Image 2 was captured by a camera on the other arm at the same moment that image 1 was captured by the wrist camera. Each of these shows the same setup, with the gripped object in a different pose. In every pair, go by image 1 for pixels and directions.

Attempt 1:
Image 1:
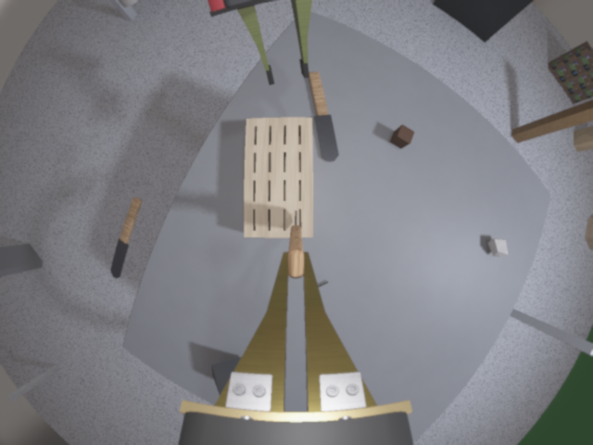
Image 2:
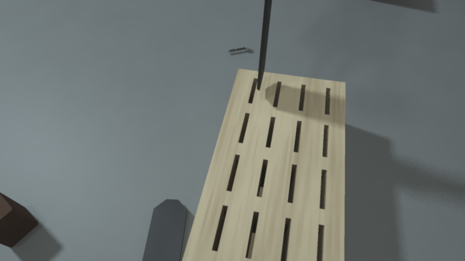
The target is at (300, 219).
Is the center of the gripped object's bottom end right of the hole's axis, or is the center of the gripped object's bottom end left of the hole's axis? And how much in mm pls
left, 5.2 mm
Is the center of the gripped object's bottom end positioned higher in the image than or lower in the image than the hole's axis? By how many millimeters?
lower, 0.1 mm
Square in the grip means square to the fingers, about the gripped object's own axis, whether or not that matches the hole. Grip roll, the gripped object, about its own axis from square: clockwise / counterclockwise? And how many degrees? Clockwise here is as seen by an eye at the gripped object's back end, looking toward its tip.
0°
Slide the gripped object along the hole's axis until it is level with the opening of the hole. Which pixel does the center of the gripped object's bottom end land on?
(295, 219)
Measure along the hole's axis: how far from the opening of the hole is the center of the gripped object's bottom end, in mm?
4.9 mm

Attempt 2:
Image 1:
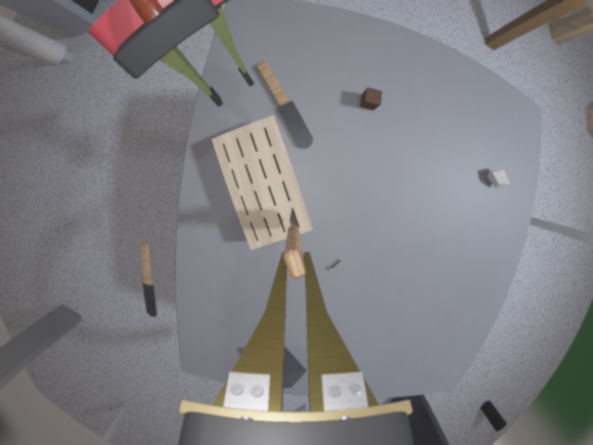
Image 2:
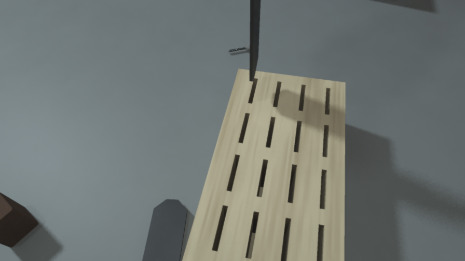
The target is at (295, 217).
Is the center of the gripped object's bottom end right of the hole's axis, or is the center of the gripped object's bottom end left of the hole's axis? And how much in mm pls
left, 0.2 mm
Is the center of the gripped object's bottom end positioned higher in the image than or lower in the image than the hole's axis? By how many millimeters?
higher, 0.1 mm
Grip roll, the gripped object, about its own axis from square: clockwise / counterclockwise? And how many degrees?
counterclockwise, 19°
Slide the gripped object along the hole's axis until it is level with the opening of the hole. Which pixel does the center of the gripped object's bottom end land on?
(295, 217)
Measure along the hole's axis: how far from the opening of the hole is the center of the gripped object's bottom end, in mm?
15.4 mm

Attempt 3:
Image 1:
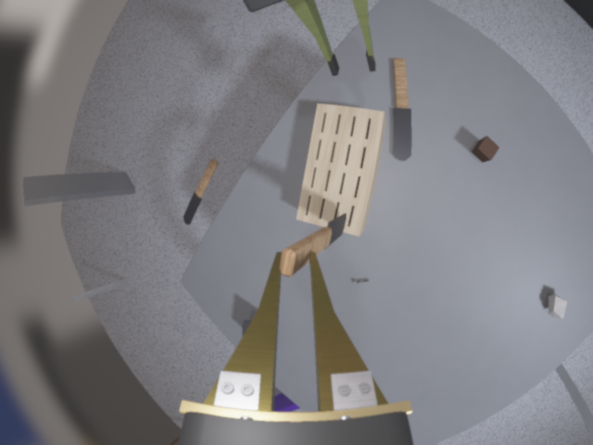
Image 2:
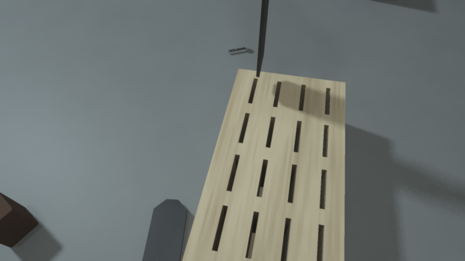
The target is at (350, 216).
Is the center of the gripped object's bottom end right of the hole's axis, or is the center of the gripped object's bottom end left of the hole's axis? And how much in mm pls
left, 4.7 mm
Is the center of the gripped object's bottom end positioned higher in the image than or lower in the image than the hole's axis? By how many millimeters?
lower, 7.0 mm
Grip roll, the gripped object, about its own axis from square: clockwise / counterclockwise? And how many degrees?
clockwise, 10°
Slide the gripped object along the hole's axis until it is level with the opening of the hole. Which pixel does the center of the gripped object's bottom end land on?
(347, 221)
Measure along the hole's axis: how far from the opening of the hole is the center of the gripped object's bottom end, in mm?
11.8 mm

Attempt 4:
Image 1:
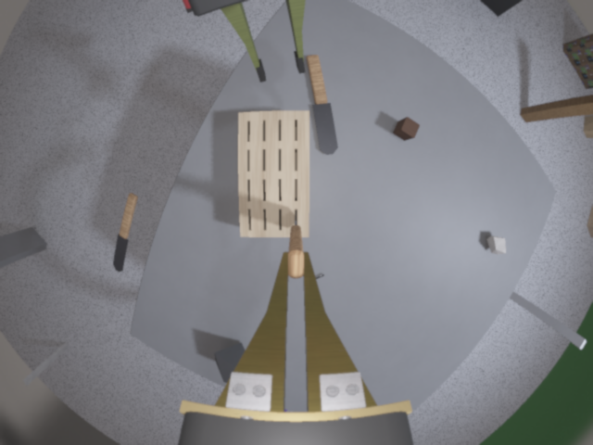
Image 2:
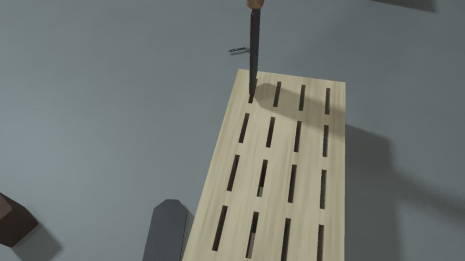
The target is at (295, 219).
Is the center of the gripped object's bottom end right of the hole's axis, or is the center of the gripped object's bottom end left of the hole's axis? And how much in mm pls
0.0 mm
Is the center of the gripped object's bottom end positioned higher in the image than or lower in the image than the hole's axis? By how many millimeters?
0.0 mm
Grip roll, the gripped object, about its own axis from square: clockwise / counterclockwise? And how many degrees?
0°
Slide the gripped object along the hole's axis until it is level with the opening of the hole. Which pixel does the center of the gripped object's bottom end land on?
(295, 219)
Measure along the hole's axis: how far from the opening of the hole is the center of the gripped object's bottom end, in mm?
1.4 mm
